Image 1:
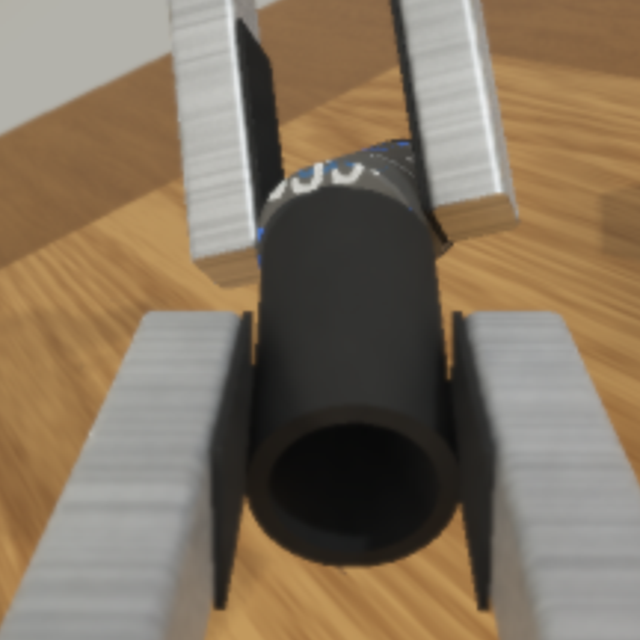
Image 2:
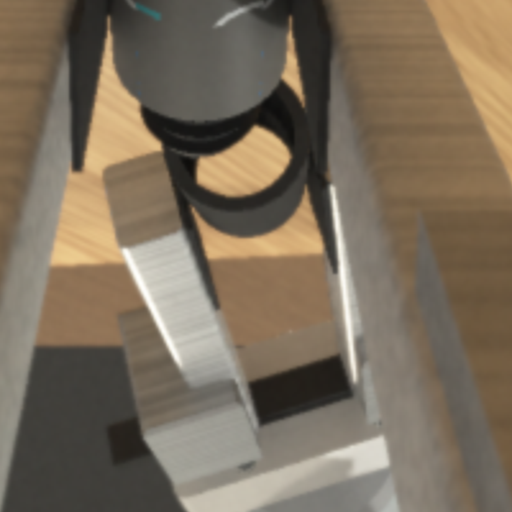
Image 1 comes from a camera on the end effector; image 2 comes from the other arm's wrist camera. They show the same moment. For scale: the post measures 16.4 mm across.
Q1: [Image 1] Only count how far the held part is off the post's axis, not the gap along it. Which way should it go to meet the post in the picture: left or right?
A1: Left
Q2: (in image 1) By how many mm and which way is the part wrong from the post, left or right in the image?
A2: 5.1 mm right
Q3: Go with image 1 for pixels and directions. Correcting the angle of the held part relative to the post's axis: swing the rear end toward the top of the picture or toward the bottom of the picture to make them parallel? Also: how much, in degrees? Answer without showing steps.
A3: 25° up
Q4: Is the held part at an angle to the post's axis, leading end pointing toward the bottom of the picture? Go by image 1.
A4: No
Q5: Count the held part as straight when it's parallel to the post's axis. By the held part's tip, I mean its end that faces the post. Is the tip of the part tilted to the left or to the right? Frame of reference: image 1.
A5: The tip is tilted to the left.
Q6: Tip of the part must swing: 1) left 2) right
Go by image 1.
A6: 2
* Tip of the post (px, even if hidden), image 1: (315, 258)
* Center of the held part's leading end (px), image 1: (348, 261)
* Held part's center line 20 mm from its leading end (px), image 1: (350, 359)
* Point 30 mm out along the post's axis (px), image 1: (259, 293)
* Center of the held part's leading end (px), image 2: (235, 135)
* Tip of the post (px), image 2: (199, 118)
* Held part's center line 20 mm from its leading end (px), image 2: (240, 156)
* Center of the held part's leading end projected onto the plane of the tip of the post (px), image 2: (235, 113)
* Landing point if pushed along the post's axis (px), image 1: (355, 256)
